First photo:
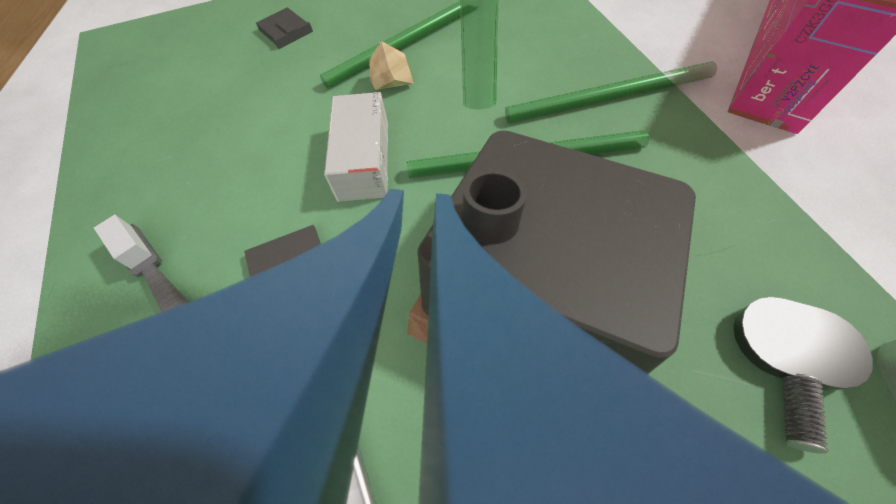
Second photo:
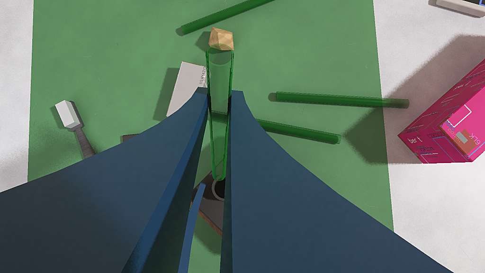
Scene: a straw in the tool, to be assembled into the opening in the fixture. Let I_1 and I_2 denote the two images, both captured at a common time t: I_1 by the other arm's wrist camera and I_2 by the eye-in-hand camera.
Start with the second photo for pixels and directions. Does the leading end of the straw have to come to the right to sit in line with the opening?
yes
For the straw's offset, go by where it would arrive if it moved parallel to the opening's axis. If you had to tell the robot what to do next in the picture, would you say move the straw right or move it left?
I'd say move it right.
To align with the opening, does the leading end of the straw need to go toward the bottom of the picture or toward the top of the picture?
down
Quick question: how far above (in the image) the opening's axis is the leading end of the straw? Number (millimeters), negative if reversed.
7
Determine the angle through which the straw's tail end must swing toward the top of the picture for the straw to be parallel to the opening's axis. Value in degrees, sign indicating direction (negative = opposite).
-12.2
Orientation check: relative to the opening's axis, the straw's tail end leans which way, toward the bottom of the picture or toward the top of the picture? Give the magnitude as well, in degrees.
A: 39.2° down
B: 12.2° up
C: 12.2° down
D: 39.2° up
B
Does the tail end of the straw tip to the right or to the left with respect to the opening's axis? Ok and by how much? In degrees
left, 0.3°
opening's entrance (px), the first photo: (494, 191)
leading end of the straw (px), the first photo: (479, 102)
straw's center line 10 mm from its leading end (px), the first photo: (479, 59)
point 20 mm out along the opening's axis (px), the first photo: (504, 132)
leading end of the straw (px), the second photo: (218, 174)
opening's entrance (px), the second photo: (225, 187)
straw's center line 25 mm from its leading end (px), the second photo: (219, 160)
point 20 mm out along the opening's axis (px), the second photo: (225, 186)
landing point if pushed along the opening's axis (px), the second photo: (218, 178)
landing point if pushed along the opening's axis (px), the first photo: (472, 179)
